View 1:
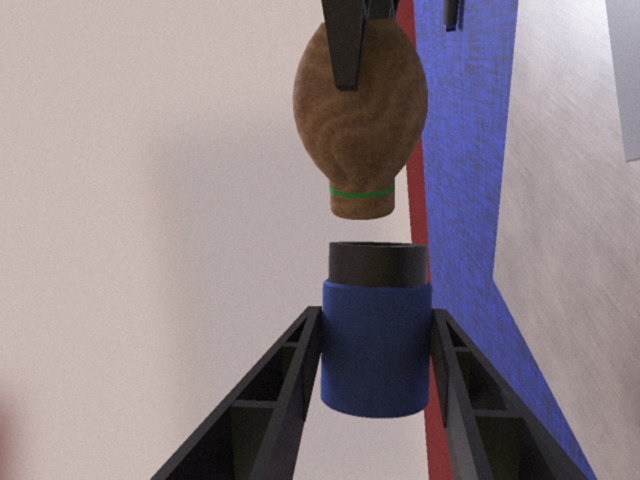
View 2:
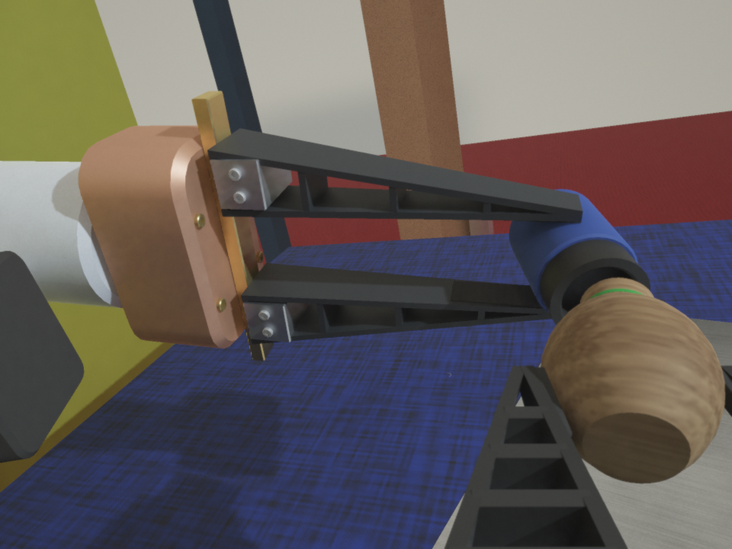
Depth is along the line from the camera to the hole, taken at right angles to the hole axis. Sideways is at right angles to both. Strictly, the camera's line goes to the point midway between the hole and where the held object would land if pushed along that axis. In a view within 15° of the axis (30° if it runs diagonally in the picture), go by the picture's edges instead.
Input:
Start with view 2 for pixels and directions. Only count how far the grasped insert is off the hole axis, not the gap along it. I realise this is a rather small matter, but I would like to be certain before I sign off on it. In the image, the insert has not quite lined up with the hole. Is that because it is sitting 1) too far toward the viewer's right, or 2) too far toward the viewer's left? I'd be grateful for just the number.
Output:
1

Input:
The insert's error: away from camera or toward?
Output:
Toward the camera.

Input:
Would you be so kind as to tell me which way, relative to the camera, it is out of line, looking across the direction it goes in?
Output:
Toward the camera

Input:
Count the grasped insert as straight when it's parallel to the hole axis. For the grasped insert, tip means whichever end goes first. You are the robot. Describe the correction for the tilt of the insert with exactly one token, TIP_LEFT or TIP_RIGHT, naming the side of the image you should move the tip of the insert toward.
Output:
TIP_LEFT

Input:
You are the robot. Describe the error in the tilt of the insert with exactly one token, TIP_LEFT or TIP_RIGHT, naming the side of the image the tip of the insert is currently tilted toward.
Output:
TIP_RIGHT

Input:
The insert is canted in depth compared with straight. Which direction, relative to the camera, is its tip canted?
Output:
Away from the camera
